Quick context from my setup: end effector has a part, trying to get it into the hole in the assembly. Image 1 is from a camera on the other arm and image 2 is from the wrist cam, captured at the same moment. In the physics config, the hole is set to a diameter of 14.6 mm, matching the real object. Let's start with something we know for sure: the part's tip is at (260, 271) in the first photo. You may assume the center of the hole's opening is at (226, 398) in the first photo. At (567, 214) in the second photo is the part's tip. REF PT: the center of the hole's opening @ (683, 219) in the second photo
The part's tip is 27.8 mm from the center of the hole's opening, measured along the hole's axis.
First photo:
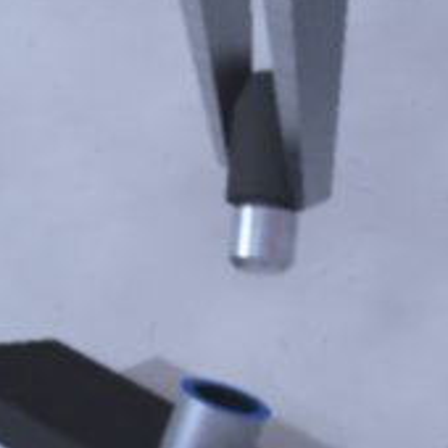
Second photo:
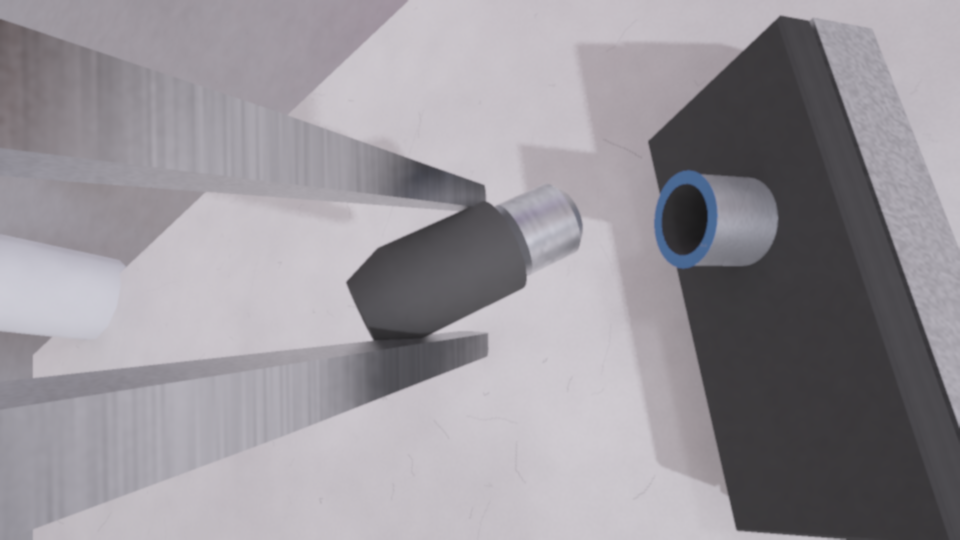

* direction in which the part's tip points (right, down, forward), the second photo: [0.87, -0.42, 0.25]
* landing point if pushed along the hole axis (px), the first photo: (214, 397)

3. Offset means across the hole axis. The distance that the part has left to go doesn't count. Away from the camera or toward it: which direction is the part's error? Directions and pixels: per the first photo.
Toward the camera.

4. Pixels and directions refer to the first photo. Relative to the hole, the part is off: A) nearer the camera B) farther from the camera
A
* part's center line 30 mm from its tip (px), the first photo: (273, 128)

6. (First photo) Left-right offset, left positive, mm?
2.4 mm

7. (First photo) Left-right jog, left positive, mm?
-2.4 mm
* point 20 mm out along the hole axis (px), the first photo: (258, 309)
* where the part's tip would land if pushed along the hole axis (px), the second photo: (693, 219)
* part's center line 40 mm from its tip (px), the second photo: (366, 309)
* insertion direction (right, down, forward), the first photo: [-0.35, 0.93, 0.12]

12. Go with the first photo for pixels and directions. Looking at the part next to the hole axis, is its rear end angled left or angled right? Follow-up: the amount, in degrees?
left, 15°

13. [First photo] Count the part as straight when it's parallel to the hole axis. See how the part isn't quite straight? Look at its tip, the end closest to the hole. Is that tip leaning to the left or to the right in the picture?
Right

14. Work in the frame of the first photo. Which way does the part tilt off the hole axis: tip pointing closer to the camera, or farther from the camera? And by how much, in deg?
closer, 21°

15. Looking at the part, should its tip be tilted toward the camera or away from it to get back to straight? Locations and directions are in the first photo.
away
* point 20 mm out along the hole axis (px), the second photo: (596, 216)

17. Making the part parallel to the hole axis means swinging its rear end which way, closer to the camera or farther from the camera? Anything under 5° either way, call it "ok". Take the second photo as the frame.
ok
